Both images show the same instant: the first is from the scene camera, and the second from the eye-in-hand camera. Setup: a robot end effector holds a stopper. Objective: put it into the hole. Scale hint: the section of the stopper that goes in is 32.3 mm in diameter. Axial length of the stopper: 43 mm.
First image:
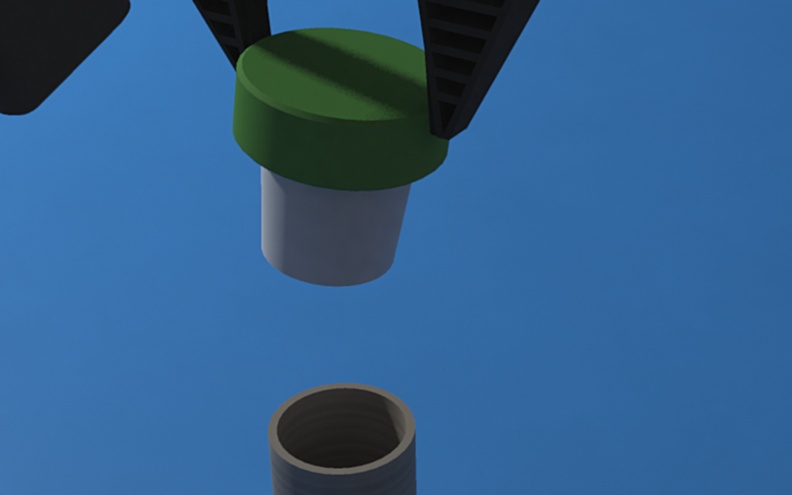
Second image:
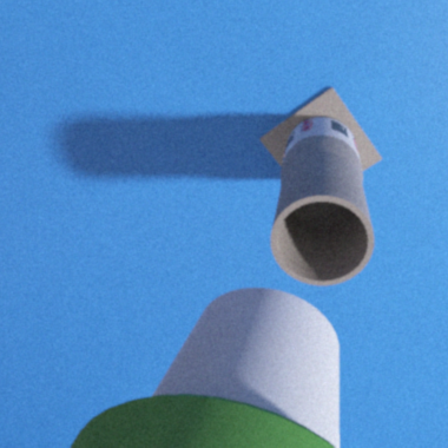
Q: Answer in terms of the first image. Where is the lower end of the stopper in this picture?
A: (328,249)
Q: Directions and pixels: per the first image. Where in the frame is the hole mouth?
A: (341,426)
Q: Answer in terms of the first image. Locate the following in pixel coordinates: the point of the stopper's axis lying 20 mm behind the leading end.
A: (337,169)
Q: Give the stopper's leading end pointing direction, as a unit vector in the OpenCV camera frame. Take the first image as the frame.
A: [-0.12, 0.85, 0.52]
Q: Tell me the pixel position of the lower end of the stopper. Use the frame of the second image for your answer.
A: (267,343)
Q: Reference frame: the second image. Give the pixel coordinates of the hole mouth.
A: (322,242)
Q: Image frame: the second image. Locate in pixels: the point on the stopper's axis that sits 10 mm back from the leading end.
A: (255,387)
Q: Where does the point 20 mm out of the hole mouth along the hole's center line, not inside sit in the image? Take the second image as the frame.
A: (322,276)
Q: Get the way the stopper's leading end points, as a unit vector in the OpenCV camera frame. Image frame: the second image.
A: [0.13, -0.43, 0.89]
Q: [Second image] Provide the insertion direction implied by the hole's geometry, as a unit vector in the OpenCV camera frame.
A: [0.02, -0.36, 0.93]
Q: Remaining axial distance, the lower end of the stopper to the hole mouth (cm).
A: 6.36 cm
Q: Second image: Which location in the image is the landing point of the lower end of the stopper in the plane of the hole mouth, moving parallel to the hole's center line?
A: (288,203)
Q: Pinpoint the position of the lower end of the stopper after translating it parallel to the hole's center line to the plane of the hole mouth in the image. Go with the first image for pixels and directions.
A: (339,476)
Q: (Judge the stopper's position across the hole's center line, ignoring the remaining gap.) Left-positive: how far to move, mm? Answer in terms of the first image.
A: -1.1 mm
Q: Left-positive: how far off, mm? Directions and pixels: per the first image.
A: 1.1 mm
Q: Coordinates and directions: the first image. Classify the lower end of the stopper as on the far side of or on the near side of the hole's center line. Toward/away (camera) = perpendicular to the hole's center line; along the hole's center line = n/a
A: near side
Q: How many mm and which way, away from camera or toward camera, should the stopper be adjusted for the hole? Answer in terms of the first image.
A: 19.1 mm away from the camera.
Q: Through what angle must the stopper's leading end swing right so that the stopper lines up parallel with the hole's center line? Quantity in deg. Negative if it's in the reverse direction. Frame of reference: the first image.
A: 8
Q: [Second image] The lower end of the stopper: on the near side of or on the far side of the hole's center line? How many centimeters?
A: 1.45 cm to the near side
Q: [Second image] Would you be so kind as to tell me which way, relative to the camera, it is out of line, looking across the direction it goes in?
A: Toward the camera
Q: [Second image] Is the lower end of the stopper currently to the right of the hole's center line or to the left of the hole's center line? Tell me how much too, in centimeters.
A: 1.25 cm left
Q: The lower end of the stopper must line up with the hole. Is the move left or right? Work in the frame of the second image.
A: right
